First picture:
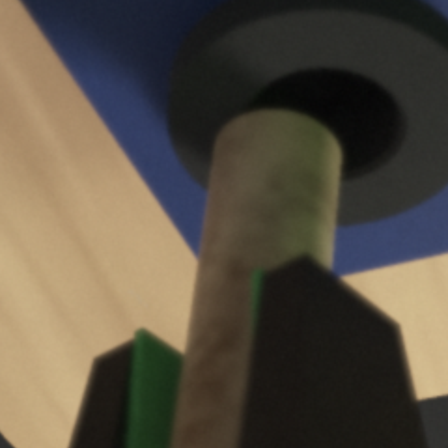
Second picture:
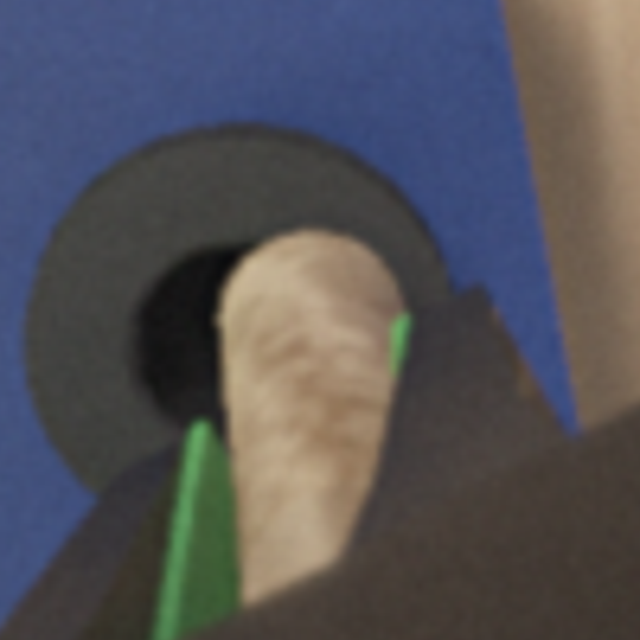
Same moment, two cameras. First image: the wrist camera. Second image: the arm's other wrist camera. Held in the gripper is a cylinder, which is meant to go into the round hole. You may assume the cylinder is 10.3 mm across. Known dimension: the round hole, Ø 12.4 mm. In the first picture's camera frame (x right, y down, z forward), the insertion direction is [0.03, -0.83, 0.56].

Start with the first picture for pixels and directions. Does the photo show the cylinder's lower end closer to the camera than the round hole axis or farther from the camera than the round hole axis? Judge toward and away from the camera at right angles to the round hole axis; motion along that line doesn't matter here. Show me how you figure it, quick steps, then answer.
The first picture: tip at [277, 154], round hole at [323, 127]
The second picture: tip at [312, 318], round hole at [241, 349]
Let g be the gap along the axis, d the offset away from the first picture's camera, and s the offset to the right in the first picture
s ≈ -3.7 mm
In the first picture it looks 2.2 mm out along the axis: 0.73 g + 0.68 d + 0.01 s = 2.2
In the second picture it looks -2.0 mm out along the axis: 0.35 g - 0.93 d - 0.09 s = -2.0
Solving: g = 0.5 mm, d = 2.7 mm
=> Farther

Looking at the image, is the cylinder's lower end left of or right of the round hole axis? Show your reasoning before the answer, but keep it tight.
Tip at [277, 154], round hole at [323, 127]
Gap along the axis ≈ 0.5 mm
Pushed straight in, it lands at [277, 150]
Its miss has a component of 45.2 px left
Scale that way ≈ 12.35 px/mm
Offset = 45.2 / 12.35 = 3.7 mm
=> Left

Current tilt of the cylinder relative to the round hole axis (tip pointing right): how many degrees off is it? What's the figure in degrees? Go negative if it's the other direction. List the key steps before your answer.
Tip at [277, 154]
10 mm back along its center line: [266, 249]
If it were straight, that would be at [275, 250]
The difference has a component of 8.4 px left
At about 12.82 px/mm, that's 8.4 / 12.82 = 0.7 mm
Its rear end leans asin(0.7 / 10) = 4° that way, so its tip points right
=> 4
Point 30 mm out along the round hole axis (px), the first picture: [321, 446]
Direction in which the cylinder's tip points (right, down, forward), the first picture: [0.09, -0.82, 0.56]
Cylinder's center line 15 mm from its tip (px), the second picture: [331, 422]
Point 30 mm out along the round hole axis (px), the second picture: [224, 578]
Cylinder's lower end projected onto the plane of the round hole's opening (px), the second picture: [312, 315]
